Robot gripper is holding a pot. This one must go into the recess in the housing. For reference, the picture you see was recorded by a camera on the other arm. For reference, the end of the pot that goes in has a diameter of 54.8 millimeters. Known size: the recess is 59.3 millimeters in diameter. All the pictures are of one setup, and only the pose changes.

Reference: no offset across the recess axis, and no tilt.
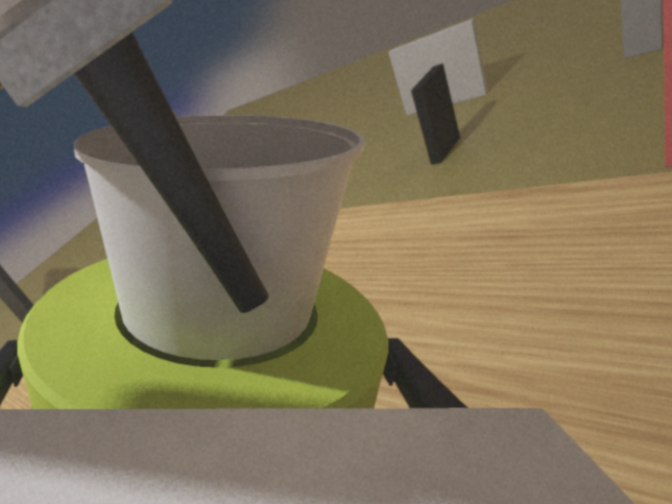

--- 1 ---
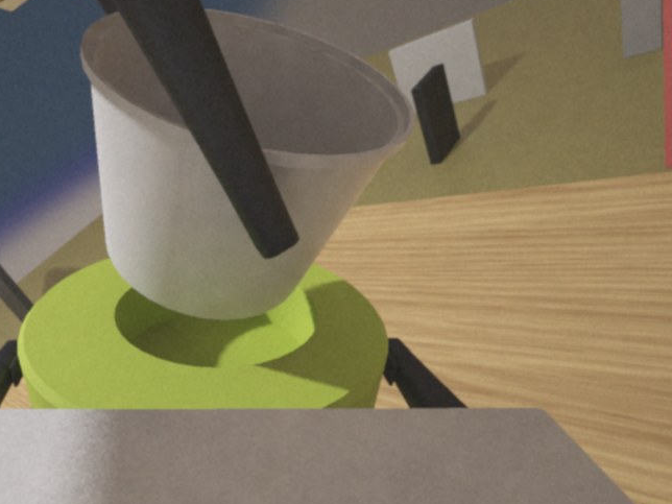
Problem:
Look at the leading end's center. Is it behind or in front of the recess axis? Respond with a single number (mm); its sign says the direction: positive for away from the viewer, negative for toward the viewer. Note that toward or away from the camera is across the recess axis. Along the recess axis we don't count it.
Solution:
2.0
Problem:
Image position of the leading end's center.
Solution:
[205, 245]
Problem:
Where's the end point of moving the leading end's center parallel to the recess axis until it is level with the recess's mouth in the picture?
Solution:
[205, 303]

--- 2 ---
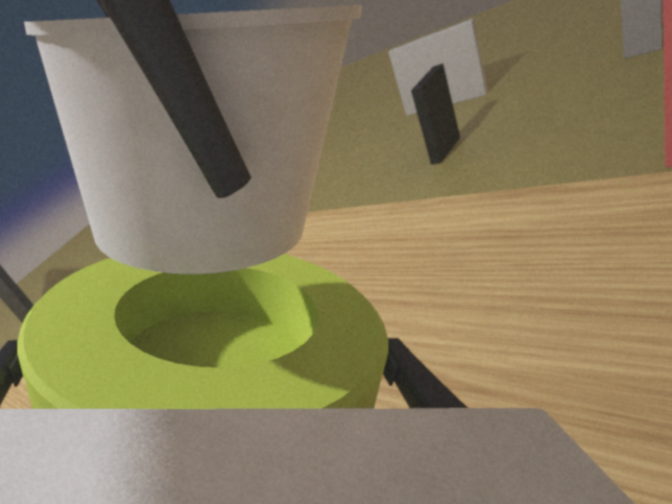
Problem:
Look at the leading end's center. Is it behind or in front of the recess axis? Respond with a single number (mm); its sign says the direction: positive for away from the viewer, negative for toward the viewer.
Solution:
-1.0
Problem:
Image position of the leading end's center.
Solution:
[198, 225]
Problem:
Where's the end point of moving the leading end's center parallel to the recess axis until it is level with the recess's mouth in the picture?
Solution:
[198, 308]

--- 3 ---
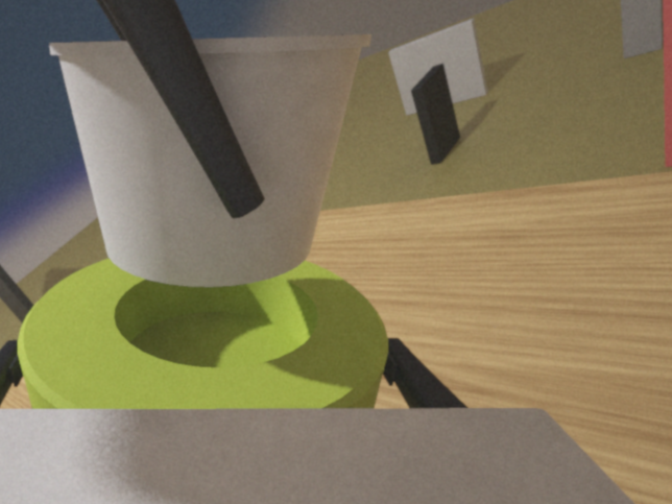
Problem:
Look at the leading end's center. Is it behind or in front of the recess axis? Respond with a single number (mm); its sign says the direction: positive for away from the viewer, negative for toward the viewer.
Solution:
-0.2
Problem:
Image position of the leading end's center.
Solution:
[207, 241]
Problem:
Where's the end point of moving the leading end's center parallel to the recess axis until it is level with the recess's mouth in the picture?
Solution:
[207, 307]

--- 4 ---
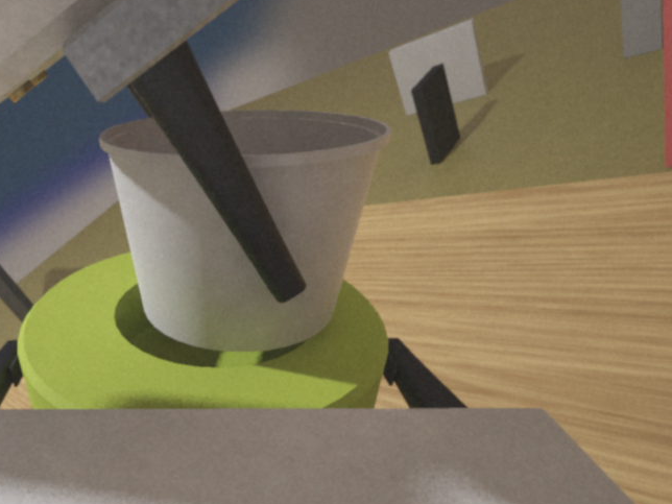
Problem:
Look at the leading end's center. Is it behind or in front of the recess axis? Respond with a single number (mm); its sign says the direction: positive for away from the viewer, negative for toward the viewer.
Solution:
1.1
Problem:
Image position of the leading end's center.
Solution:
[237, 299]
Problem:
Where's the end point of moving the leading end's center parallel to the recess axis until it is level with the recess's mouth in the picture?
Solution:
[236, 305]

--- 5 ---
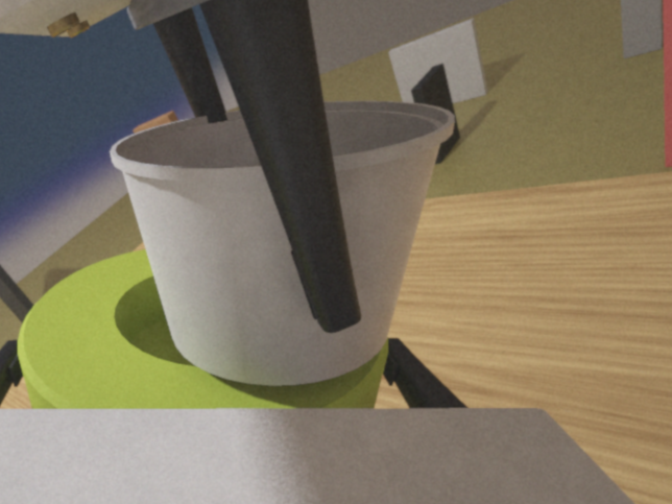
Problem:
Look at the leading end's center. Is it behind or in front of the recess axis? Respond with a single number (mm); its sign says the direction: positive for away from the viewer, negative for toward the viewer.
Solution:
-13.4
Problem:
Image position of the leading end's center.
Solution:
[275, 319]
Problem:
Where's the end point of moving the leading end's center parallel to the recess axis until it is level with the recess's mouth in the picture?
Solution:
[274, 334]

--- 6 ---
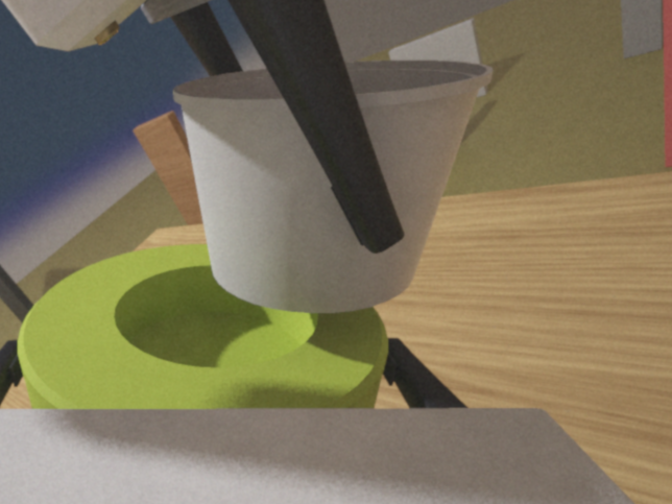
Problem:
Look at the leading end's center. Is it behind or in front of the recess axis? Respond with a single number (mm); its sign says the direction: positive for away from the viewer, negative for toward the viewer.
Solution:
5.9
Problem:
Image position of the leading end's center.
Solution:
[308, 262]
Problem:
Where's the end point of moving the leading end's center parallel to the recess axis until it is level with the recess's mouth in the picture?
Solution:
[303, 302]

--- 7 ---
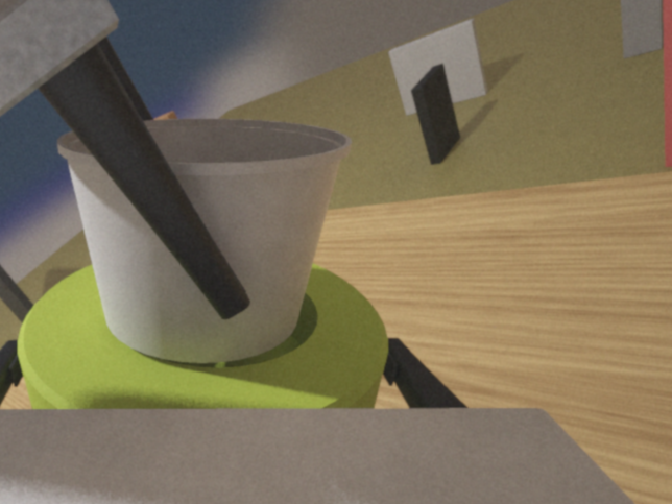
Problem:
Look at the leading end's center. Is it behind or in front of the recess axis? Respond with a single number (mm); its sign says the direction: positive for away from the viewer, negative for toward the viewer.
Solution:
-2.9
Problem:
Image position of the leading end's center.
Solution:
[200, 308]
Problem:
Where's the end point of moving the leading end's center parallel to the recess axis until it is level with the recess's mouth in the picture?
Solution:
[200, 312]
